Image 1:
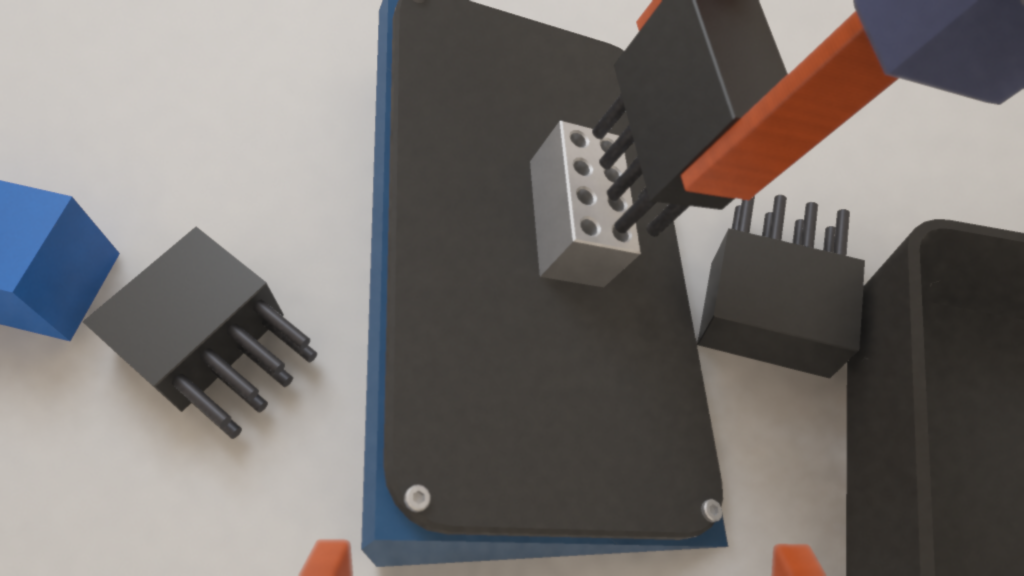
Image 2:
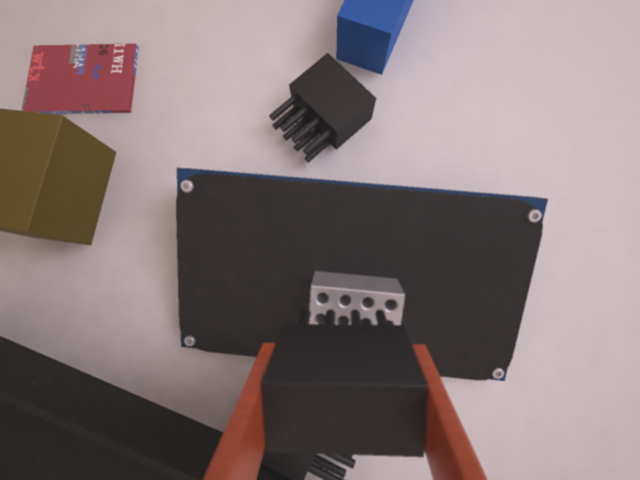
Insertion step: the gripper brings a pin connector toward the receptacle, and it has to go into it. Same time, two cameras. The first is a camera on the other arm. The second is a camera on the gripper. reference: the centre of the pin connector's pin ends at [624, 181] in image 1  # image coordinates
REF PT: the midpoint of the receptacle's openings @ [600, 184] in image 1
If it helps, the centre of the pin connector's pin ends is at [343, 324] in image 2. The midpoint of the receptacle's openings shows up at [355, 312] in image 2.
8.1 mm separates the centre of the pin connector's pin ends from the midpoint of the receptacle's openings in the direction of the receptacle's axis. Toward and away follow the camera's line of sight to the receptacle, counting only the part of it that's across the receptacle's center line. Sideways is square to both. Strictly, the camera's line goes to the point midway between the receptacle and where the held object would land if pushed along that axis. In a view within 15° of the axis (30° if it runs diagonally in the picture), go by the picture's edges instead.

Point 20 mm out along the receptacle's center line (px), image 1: [648, 130]
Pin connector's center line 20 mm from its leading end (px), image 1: [677, 123]
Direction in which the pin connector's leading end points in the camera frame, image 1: [-0.40, 0.45, 0.80]
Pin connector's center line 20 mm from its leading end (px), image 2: [343, 360]
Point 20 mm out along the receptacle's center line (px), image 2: [358, 342]
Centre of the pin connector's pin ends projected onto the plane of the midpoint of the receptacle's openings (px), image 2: [342, 314]
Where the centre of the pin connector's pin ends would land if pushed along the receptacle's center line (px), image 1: [605, 201]
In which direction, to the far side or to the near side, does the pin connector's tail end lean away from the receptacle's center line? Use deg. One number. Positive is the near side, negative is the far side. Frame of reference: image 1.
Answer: 0
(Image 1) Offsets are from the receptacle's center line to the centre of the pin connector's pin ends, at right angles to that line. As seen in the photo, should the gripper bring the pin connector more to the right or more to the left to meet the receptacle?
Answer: It should bring it more to the left.
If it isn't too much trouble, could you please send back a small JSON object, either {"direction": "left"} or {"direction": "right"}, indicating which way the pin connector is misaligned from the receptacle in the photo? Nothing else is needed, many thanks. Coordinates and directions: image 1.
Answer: {"direction": "right"}
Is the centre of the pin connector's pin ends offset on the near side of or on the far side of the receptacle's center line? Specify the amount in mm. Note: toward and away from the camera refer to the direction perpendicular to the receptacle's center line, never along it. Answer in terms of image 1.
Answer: 3 mm to the near side
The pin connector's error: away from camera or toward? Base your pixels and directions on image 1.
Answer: Toward the camera.
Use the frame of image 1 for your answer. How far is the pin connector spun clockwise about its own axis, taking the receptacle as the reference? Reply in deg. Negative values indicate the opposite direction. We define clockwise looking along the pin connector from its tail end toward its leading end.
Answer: -6
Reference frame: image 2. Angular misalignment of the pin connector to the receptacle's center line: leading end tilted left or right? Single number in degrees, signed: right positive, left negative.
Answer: 0
